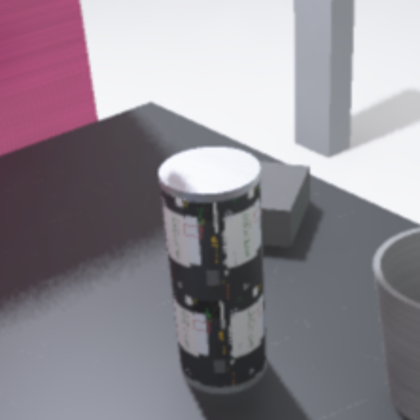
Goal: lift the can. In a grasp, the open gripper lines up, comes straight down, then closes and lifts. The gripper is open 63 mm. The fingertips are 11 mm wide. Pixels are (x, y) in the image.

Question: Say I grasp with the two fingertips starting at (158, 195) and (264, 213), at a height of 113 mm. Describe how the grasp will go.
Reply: It's held firmly, and lifts cleanly.
